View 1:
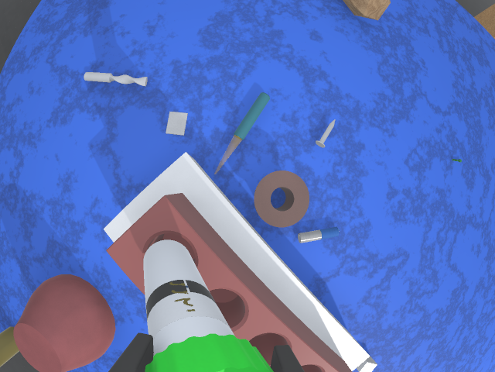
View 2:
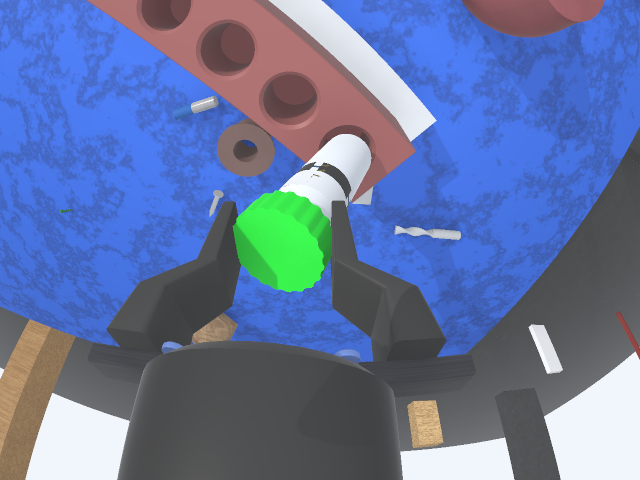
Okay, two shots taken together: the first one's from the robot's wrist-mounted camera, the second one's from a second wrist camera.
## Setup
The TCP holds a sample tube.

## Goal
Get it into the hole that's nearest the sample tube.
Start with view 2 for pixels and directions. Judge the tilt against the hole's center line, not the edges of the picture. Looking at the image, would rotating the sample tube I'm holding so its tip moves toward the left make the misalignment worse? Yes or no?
No

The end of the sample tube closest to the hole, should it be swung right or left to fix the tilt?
It should be swung left.

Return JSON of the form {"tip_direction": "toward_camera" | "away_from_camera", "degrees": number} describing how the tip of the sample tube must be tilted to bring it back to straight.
{"tip_direction": "toward_camera", "degrees": 10}
